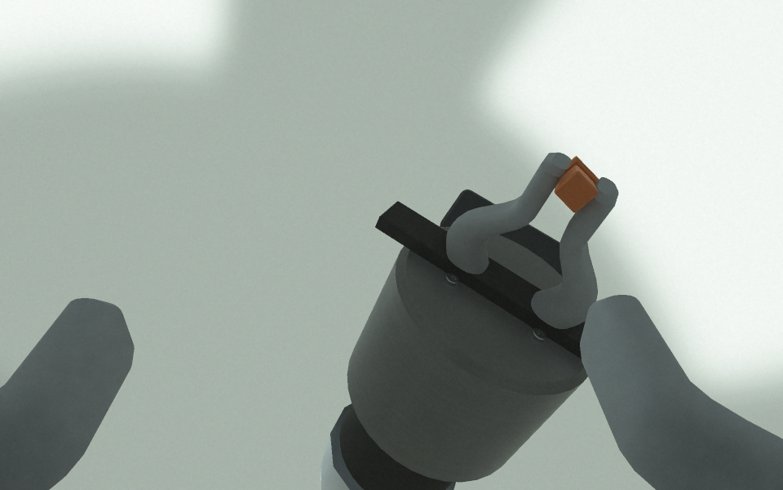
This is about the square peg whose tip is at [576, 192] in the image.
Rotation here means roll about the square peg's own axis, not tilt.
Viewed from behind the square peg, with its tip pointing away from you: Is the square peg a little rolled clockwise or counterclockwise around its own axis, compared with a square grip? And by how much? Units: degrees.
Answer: 16 deg counterclockwise

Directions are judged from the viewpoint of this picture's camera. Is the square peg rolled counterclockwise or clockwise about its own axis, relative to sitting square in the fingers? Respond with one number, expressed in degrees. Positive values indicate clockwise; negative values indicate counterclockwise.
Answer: 16

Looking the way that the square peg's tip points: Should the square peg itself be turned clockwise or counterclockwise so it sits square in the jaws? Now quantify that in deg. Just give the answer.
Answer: 16 deg clockwise

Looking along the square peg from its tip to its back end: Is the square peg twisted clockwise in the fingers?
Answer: yes

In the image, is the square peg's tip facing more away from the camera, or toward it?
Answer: toward
